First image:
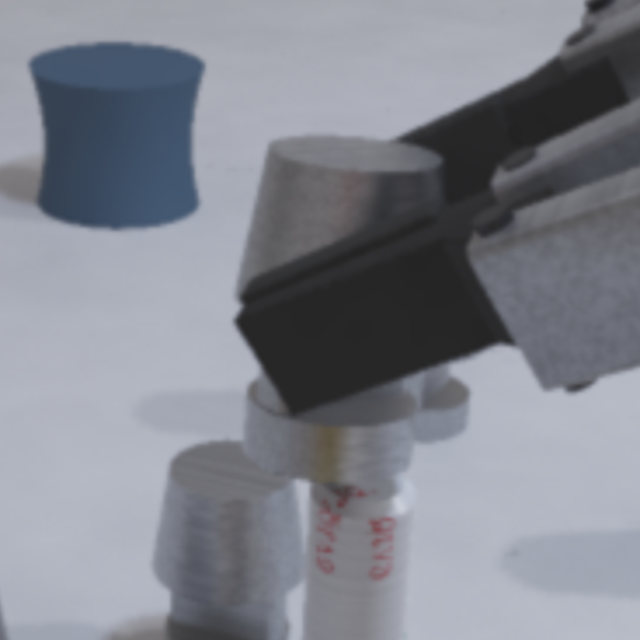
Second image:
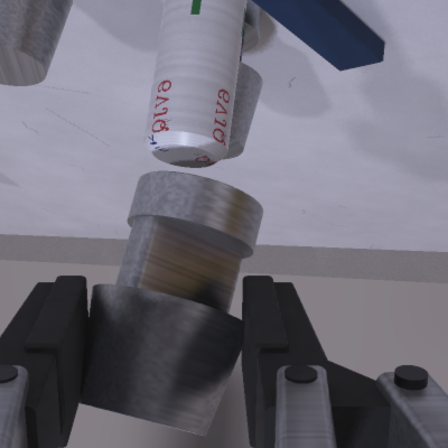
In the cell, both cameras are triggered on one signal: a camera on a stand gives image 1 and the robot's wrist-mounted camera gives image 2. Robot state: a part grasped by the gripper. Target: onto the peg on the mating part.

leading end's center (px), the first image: (326, 452)
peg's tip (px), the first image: (363, 481)
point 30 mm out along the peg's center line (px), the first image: (376, 291)
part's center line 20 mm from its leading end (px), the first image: (339, 319)
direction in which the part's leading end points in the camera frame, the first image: [-0.07, 0.92, 0.38]
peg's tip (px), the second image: (184, 156)
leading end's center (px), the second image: (201, 196)
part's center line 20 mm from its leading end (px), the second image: (174, 295)
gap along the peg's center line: 5.8 mm
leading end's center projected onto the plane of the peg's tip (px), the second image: (204, 167)
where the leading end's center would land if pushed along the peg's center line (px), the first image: (324, 487)

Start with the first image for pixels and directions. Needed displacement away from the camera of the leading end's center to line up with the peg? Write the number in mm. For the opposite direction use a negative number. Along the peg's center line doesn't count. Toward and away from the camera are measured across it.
2.6

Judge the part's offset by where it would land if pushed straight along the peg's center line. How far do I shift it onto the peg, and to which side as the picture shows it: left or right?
5.6 mm to the right

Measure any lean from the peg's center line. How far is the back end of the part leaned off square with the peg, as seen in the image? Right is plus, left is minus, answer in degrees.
2°

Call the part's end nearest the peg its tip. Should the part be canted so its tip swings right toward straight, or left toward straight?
Right

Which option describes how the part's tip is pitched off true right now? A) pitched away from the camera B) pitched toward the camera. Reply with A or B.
B

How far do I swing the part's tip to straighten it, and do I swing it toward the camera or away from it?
7°, away from the camera

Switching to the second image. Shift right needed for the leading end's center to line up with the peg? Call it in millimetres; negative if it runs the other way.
-4.2

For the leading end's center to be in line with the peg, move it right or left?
left

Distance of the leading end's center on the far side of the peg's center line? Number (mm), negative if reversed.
4.6
